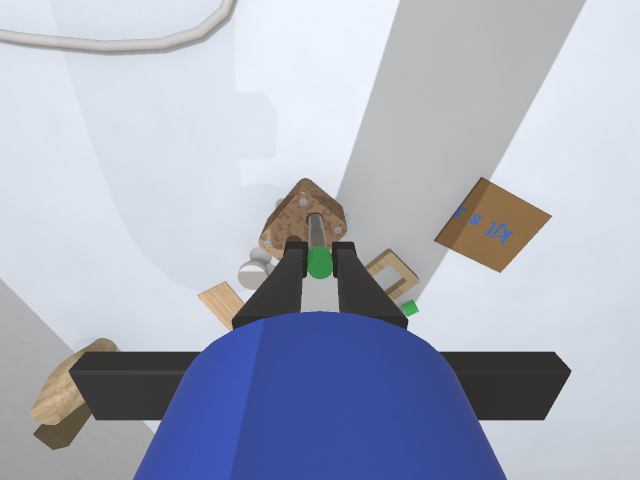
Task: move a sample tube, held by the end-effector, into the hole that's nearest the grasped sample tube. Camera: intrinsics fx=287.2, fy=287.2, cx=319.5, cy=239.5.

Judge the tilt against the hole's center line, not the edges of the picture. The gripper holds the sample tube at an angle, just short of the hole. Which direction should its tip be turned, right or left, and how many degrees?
Right, 3 degrees
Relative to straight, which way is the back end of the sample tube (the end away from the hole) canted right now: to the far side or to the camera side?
Camera side
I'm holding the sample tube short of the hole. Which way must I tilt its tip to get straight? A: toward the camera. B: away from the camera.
A
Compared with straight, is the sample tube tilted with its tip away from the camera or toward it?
It's tilted with its tip away from the camera.
